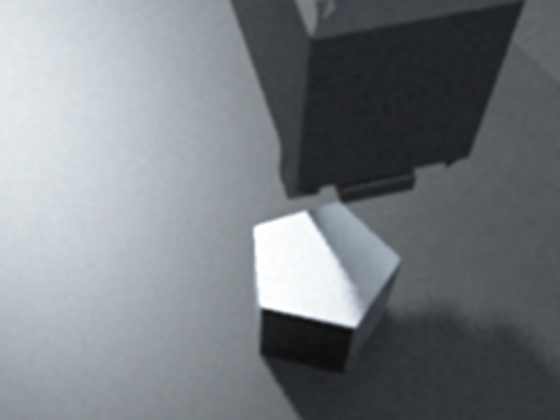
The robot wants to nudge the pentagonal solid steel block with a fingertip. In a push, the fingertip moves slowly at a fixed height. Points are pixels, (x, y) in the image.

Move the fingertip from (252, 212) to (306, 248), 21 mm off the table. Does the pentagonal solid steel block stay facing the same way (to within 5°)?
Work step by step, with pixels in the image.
In the image, it goes mostly right.
The center of mass is at (318, 290). Projected to the push's height, it's at (319, 283).
The push's line passes above the center of mass.
Pushing right, above the center of mass, turns it clockwise.
Answer: No.
